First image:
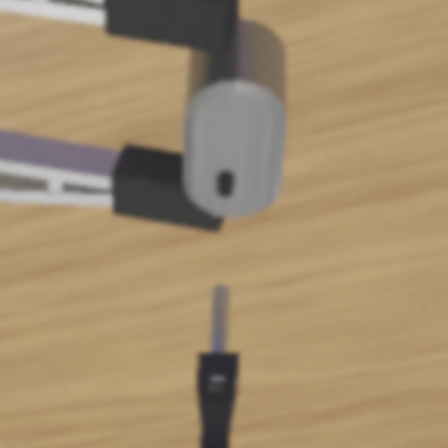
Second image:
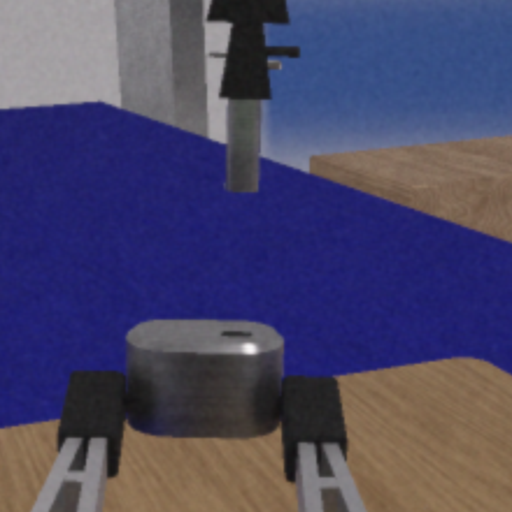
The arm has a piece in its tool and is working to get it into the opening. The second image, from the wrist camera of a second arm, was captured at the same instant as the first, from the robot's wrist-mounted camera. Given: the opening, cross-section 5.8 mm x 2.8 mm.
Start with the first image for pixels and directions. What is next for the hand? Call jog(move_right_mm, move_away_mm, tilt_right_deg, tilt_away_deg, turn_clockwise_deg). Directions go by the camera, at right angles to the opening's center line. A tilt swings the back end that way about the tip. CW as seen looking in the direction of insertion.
jog(0.0, 0.0, 0, 0, 0)
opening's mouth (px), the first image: (225, 184)
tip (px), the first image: (220, 296)
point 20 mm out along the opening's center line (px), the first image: (221, 272)
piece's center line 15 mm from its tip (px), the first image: (217, 371)
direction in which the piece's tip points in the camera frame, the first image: [0.05, -0.79, 0.61]
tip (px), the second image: (241, 190)
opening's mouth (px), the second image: (236, 334)
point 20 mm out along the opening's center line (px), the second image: (240, 221)
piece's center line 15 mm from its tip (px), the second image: (245, 98)
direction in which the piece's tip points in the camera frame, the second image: [-0.02, 0.94, 0.35]
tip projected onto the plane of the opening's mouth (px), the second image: (236, 334)
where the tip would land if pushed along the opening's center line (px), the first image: (225, 184)
